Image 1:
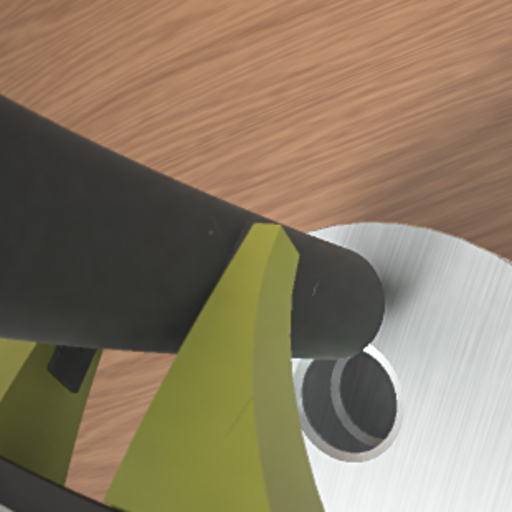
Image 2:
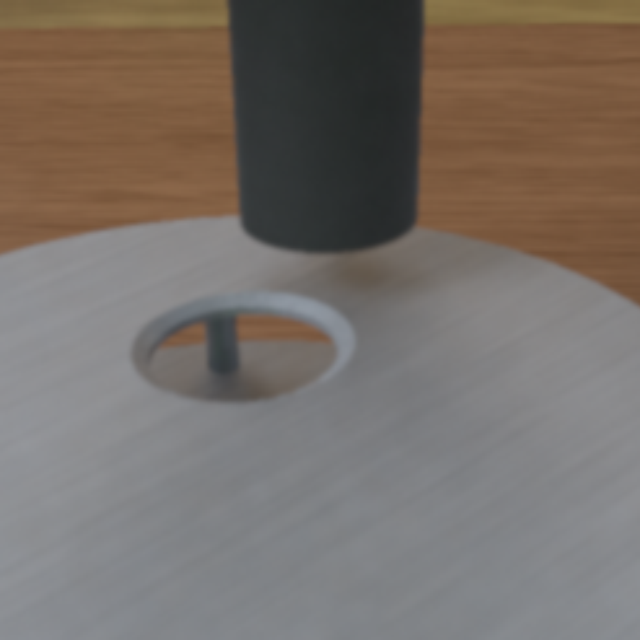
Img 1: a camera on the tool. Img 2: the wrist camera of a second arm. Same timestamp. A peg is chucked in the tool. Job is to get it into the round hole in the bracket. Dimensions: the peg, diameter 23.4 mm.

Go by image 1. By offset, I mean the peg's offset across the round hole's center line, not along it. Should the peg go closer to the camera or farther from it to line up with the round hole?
Farther
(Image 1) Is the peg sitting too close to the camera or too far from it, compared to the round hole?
Too close
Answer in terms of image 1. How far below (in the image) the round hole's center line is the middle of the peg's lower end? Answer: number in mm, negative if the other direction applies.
-20.8
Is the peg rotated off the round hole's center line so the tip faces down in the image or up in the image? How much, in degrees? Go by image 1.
Down, 2°
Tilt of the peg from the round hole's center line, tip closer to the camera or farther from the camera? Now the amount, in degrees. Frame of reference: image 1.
0°
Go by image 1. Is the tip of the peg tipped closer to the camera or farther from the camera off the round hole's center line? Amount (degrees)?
0°
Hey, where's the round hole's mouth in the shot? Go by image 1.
x=345, y=400
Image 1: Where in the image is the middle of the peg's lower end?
x=334, y=302
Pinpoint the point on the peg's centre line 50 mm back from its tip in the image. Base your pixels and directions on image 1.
x=194, y=273
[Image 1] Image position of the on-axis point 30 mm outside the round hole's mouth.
x=277, y=412
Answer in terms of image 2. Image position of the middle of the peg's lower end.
x=328, y=216
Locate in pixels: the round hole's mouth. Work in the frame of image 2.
x=242, y=343
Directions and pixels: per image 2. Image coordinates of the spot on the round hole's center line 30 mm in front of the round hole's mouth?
x=222, y=100
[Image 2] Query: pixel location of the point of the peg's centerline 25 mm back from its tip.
x=326, y=12
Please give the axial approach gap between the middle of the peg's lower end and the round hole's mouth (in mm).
8.2 mm
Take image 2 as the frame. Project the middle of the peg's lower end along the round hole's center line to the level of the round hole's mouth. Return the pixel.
x=330, y=274
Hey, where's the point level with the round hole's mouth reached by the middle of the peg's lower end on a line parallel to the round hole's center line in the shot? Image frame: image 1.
x=350, y=304
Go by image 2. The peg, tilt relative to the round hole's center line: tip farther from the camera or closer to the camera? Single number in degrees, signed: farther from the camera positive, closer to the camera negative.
-1
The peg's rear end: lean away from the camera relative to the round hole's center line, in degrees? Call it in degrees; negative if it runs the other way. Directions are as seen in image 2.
1
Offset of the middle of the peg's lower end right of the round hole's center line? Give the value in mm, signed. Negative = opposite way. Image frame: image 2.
11.9
